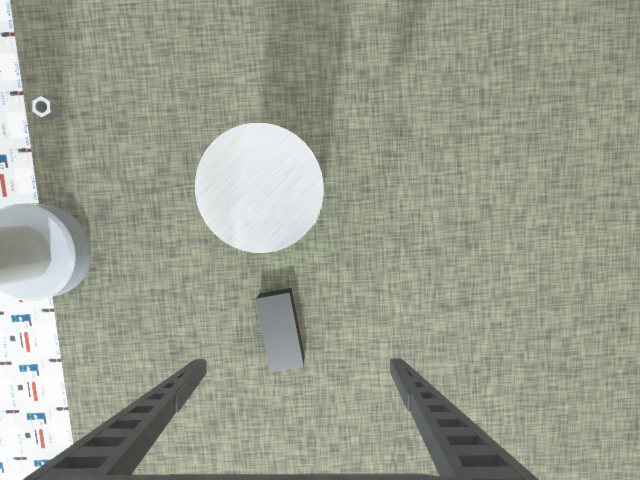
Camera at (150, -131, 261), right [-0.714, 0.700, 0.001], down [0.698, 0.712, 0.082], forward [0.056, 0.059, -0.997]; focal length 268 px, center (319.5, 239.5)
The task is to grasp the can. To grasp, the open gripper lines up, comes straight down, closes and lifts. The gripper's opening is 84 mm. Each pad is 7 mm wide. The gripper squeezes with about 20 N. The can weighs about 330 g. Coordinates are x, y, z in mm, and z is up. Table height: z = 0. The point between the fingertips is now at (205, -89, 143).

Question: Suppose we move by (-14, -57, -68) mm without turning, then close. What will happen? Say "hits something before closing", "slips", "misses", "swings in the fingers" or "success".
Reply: slips

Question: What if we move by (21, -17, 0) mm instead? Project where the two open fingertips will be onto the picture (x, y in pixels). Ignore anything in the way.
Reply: (149, 371) and (332, 370)

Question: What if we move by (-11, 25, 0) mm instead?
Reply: (262, 387) and (444, 387)

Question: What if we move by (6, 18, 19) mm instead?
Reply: (209, 434) and (423, 433)

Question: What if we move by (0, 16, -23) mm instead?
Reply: (245, 362) and (398, 362)
